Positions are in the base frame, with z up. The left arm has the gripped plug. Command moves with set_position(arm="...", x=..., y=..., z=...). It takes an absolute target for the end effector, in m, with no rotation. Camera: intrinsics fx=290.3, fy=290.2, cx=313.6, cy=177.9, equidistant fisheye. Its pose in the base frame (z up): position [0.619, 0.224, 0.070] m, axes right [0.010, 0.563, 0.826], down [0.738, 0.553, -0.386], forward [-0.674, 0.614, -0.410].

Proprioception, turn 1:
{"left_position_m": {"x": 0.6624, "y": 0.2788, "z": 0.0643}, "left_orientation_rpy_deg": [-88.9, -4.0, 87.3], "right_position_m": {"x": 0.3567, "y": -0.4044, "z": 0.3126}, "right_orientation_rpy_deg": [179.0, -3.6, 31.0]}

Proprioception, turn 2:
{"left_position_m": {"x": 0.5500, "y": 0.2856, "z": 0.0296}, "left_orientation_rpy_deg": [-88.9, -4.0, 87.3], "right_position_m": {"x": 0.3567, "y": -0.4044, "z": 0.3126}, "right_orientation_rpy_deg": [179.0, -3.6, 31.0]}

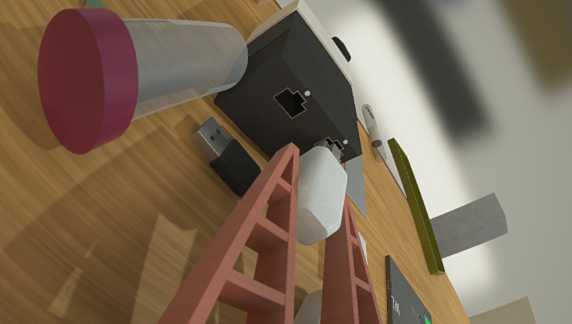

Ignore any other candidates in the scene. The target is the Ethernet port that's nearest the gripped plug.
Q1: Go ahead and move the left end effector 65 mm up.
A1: set_position(arm="left", x=0.5500, y=0.2856, z=0.0946)
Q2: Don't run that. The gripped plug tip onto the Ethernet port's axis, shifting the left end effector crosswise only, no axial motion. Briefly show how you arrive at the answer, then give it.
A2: Now at {"x": 0.5500, "y": 0.2856, "z": 0.0296}
Move by {"x": 0.0001, "y": 0.0029, "z": -0.0008}
x: 0.5500 + 0.0001 = 0.5501
y: 0.2856 + 0.0029 = 0.2885
z: 0.0296 - 0.0008 = 0.0288
Answer: set_position(arm="left", x=0.5501, y=0.2885, z=0.0288)
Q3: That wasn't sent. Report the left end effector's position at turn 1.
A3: {"x": 0.6624, "y": 0.2788, "z": 0.0643}
